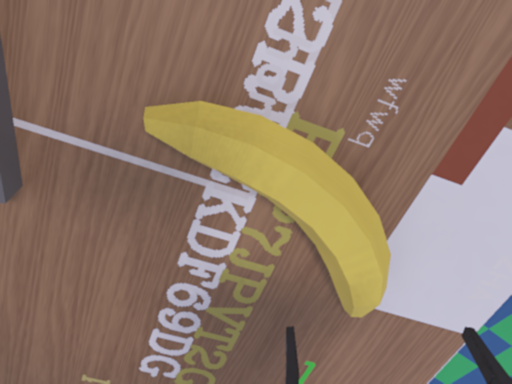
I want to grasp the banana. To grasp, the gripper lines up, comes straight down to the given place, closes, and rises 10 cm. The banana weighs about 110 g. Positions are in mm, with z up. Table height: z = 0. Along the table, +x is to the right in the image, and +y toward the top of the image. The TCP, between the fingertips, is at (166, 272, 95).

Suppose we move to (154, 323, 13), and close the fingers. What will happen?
The fingers miss it, and close on air.

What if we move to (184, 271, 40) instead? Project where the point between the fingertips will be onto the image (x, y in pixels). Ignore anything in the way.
(386, 231)

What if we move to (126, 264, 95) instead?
(253, 347)

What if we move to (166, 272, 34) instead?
(342, 222)

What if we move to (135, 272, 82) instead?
(279, 299)
